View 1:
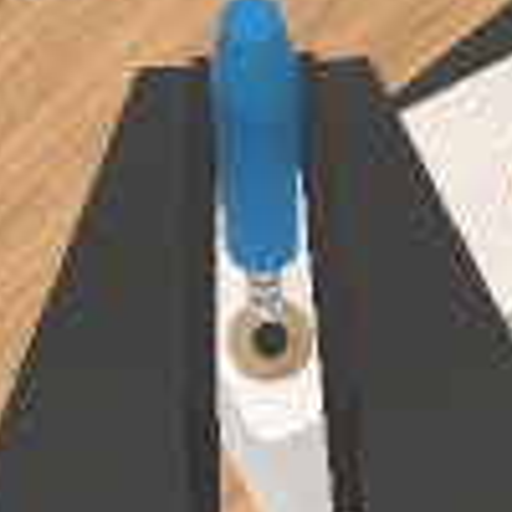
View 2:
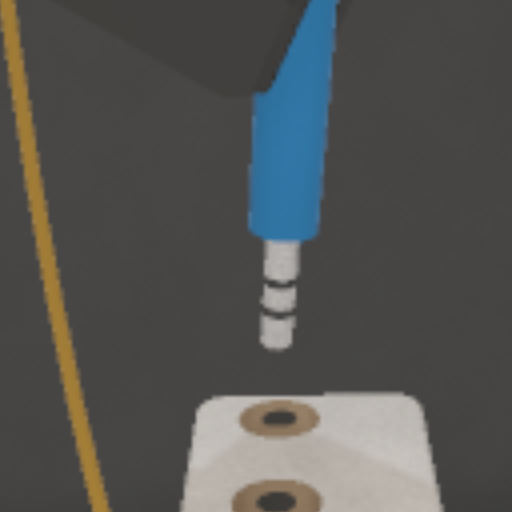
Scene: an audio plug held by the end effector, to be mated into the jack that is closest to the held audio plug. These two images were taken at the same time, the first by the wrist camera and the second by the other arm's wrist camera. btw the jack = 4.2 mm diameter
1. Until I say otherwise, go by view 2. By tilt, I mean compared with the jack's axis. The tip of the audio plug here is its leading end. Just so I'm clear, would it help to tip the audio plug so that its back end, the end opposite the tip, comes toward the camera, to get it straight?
No
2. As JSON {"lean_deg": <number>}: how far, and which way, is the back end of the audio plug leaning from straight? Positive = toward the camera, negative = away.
{"lean_deg": 5.7}
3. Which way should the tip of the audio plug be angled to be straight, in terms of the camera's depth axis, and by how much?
Toward the camera, 5.7°
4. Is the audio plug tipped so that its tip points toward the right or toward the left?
Its tip points toward the left.
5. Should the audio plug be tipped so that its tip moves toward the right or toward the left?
Its tip should move toward the right.
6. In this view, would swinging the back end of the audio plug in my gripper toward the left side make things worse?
No
